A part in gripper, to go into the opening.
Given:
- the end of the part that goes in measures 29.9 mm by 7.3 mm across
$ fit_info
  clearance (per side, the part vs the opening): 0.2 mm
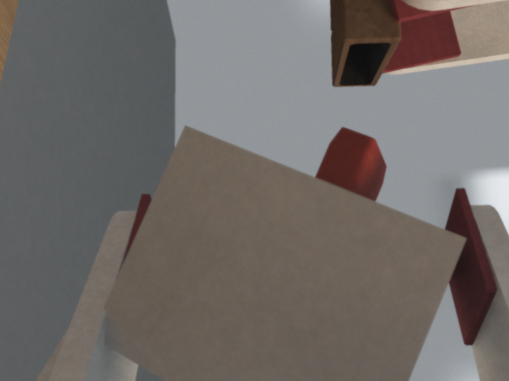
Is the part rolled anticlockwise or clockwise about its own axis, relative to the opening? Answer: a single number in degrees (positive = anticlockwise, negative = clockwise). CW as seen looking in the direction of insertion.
+14
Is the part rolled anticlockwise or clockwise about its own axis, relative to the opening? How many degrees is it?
14° anticlockwise
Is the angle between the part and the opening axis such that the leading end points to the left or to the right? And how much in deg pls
24° right
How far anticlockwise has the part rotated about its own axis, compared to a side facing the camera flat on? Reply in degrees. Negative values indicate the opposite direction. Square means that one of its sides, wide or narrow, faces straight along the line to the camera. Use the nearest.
+11
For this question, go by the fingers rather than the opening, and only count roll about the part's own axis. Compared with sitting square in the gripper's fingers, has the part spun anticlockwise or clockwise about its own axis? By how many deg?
14° anticlockwise
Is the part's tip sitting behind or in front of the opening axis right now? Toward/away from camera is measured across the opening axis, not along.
in front
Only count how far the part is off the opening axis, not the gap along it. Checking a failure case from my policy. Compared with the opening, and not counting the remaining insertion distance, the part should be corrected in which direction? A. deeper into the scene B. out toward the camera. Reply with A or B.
A
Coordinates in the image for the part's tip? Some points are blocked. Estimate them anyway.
(366, 148)
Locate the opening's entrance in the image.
(361, 67)
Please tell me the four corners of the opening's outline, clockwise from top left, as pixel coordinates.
(350, 43), (392, 42), (370, 84), (338, 85)
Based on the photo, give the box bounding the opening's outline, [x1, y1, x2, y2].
[338, 42, 392, 85]
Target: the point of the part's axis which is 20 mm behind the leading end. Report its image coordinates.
(326, 243)
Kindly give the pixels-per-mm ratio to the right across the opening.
4.8
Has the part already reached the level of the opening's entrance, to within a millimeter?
no
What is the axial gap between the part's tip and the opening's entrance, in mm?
18.3
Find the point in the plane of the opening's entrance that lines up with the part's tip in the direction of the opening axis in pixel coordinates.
(363, 57)
